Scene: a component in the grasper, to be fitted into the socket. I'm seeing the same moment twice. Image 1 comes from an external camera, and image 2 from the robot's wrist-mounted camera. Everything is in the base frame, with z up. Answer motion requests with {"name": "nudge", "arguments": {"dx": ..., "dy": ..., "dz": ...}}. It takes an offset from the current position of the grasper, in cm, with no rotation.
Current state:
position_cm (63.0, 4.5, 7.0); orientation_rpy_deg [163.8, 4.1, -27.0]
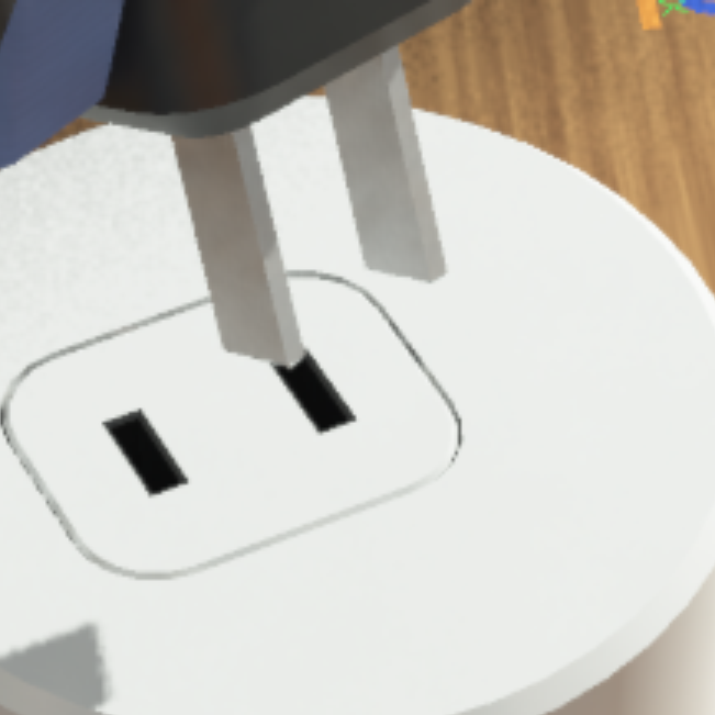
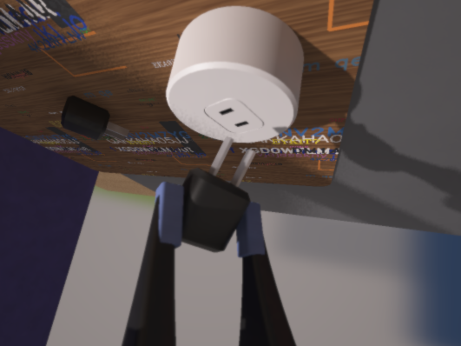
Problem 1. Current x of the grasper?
63.0

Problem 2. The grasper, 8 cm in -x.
{"name": "nudge", "arguments": {"dx": -8.0, "dy": 0.0, "dz": 0.0}}

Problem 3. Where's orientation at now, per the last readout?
[163.8, 4.1, -27.0]
